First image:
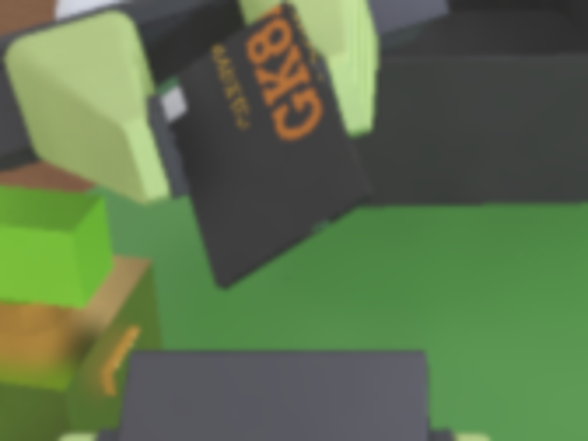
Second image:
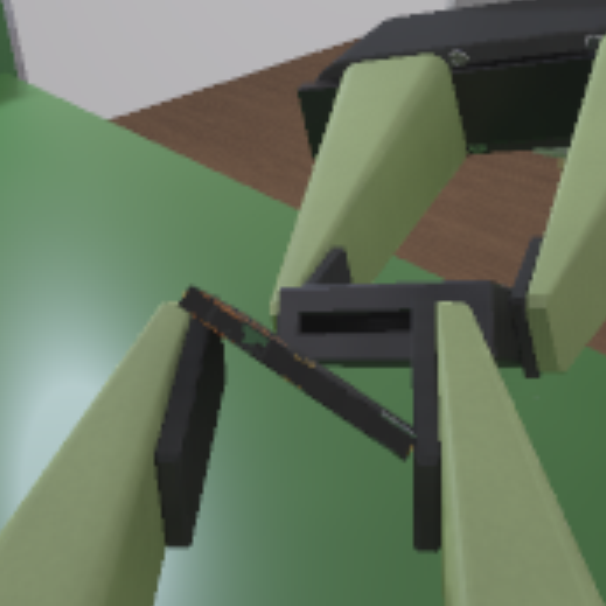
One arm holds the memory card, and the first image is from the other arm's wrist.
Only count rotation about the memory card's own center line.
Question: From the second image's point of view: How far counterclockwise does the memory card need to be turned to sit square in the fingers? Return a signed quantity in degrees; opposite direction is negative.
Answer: +30

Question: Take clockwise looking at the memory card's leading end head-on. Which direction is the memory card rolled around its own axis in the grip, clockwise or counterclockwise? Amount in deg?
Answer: Counterclockwise, 30°

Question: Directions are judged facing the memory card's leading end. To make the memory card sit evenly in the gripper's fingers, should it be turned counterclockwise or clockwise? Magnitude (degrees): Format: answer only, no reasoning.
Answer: Clockwise, 30°
